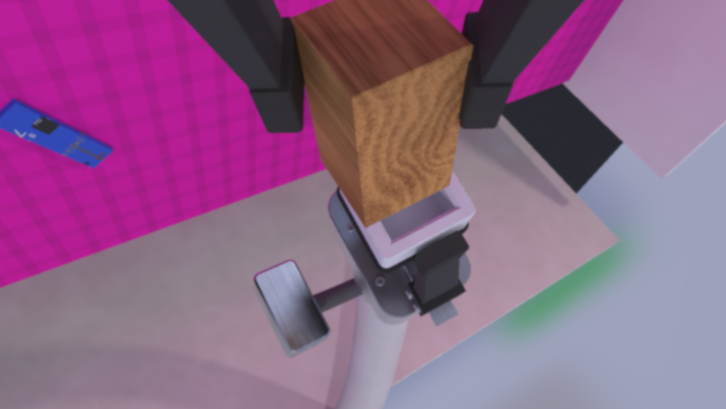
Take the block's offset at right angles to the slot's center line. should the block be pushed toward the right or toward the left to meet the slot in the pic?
toward the right
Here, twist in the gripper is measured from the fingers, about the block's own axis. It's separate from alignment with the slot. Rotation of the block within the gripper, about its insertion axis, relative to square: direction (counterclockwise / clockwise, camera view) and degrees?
counterclockwise, 29°
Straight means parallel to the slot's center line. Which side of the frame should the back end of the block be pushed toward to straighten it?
Right
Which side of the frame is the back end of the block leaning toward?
Left
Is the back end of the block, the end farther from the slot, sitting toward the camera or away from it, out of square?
Away from it
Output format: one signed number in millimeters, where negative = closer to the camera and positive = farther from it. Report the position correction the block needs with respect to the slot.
11.7
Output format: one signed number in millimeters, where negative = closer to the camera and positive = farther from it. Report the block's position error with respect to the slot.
-11.7
